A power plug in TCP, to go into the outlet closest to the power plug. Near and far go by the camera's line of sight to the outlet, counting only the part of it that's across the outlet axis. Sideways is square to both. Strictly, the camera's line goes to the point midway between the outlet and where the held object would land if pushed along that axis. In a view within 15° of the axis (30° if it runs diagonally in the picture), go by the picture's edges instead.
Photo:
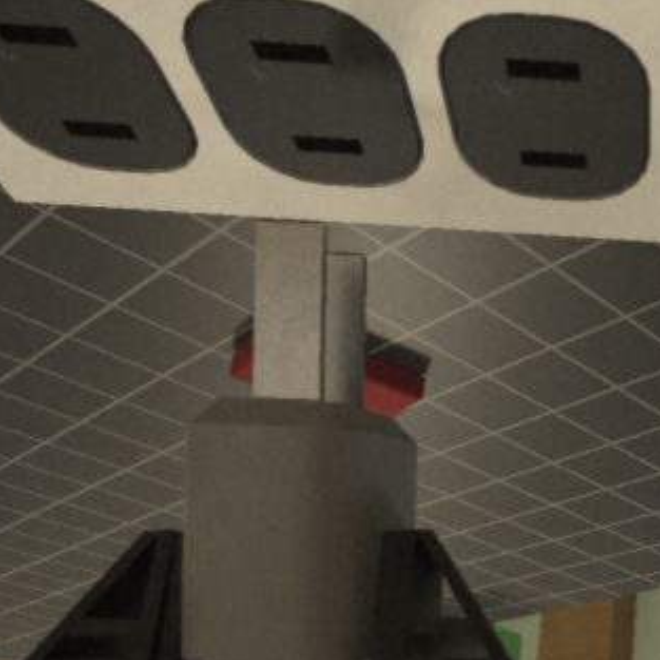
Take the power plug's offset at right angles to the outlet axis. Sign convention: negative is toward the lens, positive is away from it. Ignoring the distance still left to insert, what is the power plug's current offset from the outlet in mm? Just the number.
4.2

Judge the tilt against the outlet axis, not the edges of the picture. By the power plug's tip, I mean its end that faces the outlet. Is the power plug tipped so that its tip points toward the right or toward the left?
Its tip points toward the left.

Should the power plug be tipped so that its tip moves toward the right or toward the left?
Its tip should move toward the right.

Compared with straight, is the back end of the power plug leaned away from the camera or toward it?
Away from the camera

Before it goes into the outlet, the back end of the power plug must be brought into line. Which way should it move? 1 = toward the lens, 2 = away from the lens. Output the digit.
1

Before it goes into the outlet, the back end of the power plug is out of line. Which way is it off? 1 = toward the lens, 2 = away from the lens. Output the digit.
2

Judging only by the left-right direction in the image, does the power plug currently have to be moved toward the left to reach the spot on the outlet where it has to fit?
Yes
